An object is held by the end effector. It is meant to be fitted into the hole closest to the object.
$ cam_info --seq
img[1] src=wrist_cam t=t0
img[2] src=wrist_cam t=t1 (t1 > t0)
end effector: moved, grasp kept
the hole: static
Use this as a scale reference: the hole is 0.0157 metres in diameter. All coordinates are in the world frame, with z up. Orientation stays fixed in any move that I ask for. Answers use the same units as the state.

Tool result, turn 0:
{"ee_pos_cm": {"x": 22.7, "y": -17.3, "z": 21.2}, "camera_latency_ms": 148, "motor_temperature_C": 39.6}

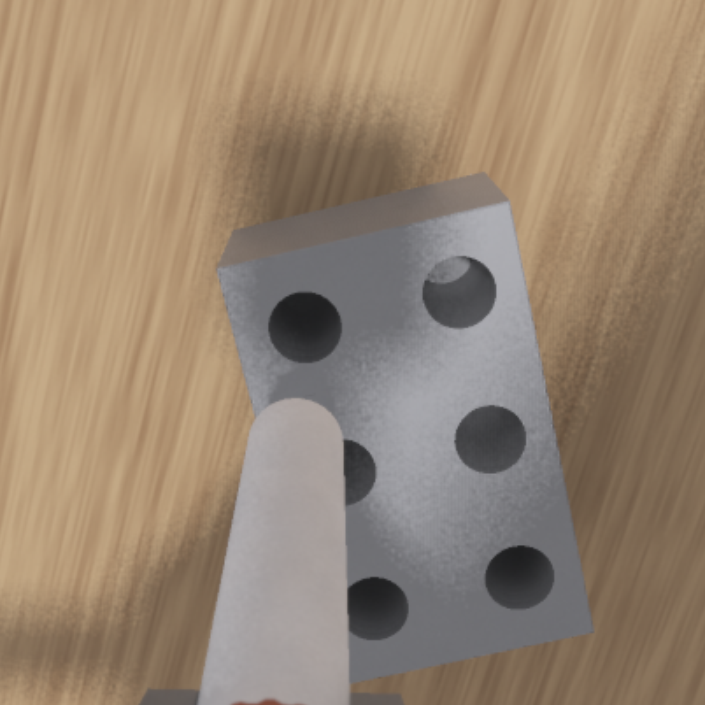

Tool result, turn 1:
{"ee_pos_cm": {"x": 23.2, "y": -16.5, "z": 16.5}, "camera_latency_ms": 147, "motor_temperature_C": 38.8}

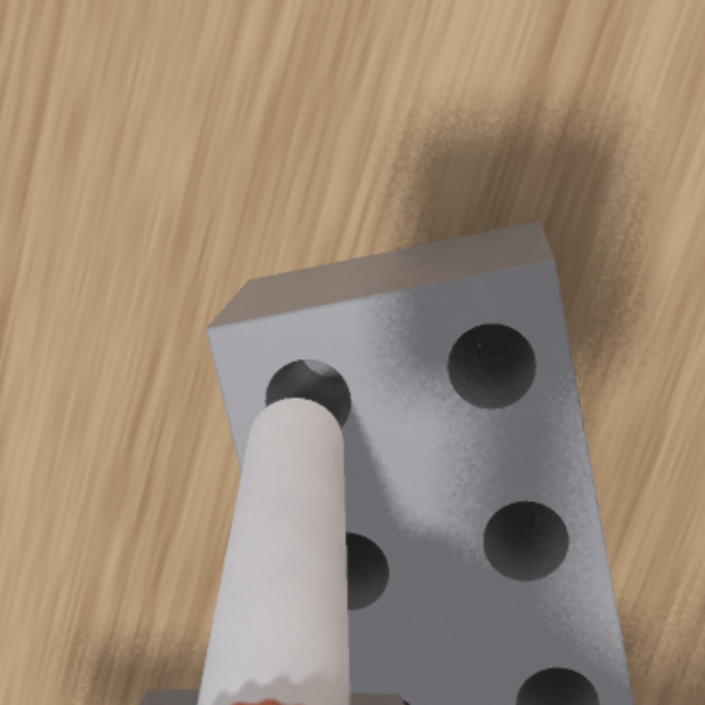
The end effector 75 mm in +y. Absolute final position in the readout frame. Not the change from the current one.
{"x": 23.2, "y": -9.0, "z": 16.5}
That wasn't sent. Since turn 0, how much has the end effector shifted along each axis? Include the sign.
{"x": 0.5, "y": 0.8, "z": -4.7}
